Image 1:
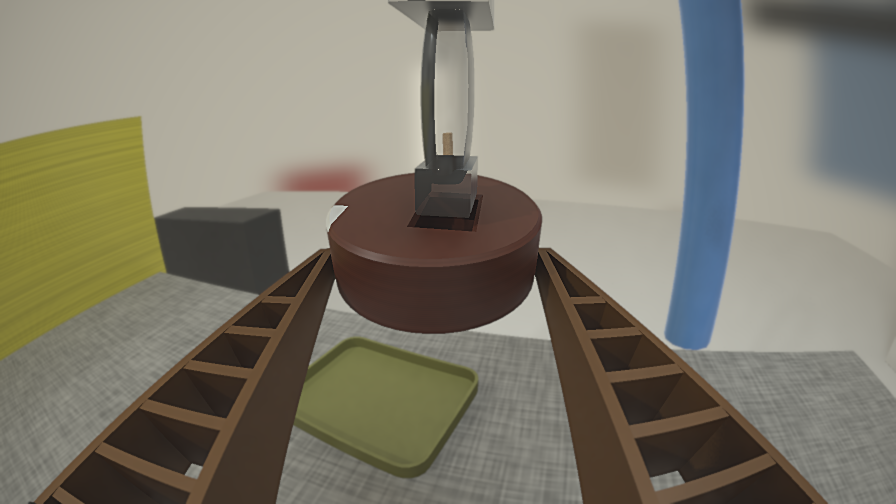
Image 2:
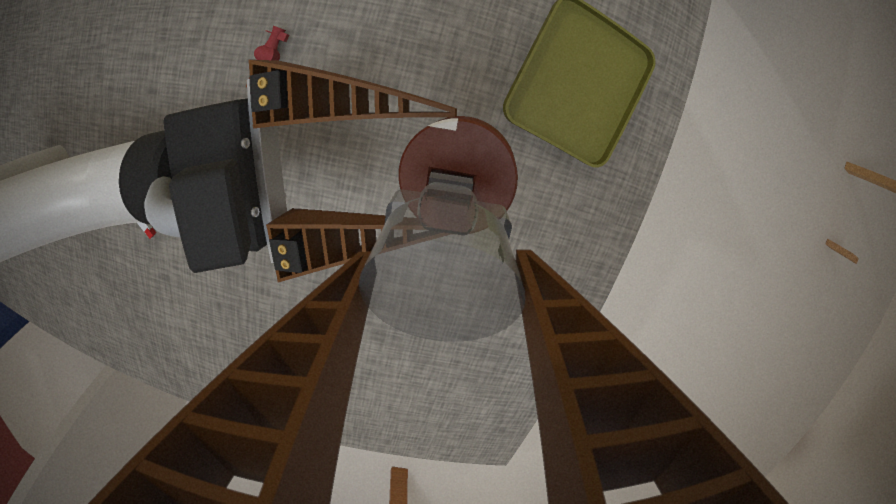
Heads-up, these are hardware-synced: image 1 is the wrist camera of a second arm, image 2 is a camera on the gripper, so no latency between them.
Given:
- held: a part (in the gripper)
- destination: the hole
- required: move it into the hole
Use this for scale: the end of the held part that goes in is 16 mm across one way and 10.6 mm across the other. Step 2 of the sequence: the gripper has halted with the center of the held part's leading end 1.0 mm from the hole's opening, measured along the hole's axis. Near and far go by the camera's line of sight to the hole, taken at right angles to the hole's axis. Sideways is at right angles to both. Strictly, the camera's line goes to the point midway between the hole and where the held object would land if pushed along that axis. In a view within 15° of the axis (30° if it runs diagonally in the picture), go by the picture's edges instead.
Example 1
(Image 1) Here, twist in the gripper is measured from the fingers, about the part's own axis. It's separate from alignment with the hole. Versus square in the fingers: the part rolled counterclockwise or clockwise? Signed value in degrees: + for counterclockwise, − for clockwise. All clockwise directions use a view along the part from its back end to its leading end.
-10

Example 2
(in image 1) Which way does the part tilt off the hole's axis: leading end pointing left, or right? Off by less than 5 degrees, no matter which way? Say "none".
none

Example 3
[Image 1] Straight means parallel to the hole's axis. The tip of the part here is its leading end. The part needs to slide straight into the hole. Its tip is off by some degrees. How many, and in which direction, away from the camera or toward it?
6 degrees, toward the camera.

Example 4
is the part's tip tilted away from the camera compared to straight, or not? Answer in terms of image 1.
no
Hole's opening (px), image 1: (448, 209)
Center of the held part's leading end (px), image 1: (448, 204)
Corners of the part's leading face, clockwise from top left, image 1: (432, 194), (475, 196), (468, 218), (417, 215)
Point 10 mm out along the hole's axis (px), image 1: (448, 163)
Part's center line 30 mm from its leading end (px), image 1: (450, 59)
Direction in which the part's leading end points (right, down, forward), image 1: [-0.01, 0.91, 0.41]
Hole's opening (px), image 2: (449, 187)
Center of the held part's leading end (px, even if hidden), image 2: (449, 187)
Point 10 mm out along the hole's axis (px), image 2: (446, 193)
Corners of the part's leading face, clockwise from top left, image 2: (432, 172), (471, 178), (466, 202), (428, 196)
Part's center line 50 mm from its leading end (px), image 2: (446, 237)
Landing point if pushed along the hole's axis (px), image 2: (449, 187)
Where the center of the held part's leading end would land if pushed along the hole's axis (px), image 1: (448, 209)

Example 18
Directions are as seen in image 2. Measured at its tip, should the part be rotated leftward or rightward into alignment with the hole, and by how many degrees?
Rightward, 6°
